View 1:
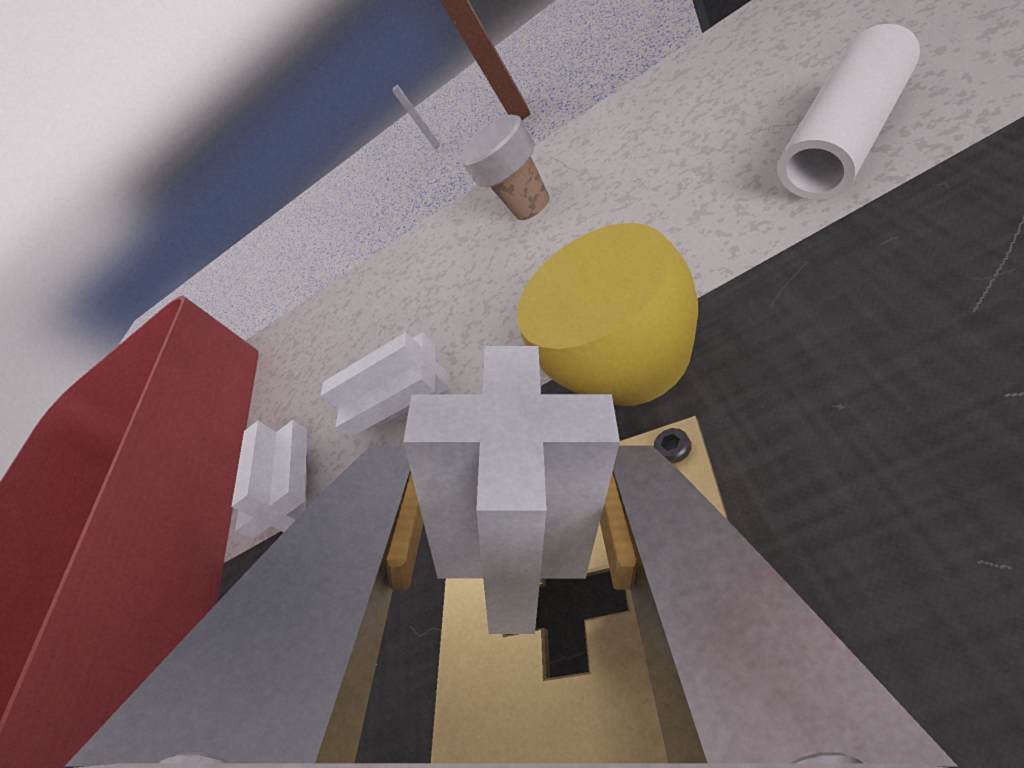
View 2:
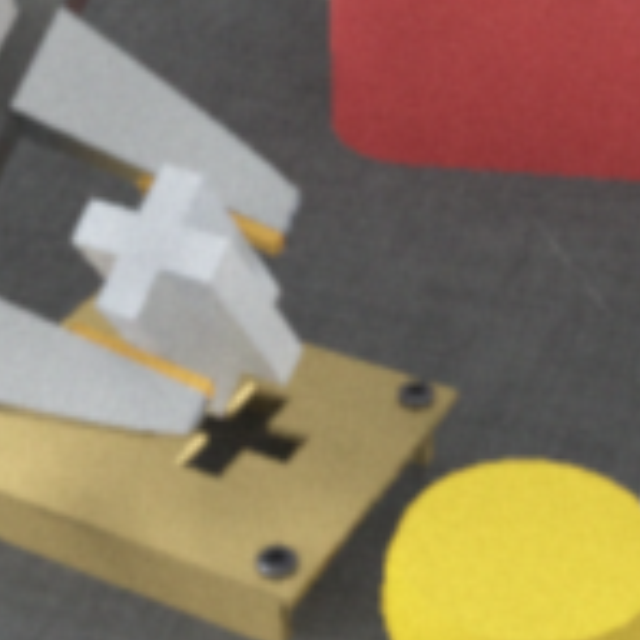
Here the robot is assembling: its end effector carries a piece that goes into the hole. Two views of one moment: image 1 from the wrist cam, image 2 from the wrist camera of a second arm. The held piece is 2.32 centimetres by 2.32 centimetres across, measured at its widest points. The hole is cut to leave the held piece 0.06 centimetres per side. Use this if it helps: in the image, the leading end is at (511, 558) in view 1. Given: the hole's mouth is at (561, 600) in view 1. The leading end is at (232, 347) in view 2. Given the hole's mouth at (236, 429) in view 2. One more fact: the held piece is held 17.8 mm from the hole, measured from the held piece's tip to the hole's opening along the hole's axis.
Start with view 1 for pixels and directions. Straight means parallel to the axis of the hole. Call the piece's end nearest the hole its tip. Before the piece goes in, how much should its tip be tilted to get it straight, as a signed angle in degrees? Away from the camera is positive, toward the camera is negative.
-25°
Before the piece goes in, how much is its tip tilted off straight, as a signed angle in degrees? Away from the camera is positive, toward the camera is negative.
+25°
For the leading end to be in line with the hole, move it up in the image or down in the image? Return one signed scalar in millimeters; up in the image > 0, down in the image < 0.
-1
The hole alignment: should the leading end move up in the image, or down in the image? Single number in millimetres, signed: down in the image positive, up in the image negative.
1
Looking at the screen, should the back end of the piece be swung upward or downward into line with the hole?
downward
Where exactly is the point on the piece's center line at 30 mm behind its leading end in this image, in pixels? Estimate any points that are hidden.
(511, 448)
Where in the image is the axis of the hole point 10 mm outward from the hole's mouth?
(533, 581)
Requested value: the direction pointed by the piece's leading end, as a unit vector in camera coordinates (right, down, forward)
[0.00, 0.68, 0.73]
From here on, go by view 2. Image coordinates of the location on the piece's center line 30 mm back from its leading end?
(164, 259)
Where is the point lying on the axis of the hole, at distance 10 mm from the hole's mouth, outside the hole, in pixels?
(232, 382)
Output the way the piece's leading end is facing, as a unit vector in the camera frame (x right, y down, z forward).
[0.27, 0.26, 0.93]
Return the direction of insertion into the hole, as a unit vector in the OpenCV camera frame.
[0.03, 0.70, 0.71]
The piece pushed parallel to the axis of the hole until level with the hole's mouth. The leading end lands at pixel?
(240, 432)
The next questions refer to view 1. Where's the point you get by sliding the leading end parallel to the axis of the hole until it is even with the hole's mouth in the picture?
(563, 593)
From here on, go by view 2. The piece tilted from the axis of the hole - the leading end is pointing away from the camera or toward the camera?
away
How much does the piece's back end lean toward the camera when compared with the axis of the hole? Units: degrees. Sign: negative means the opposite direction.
27
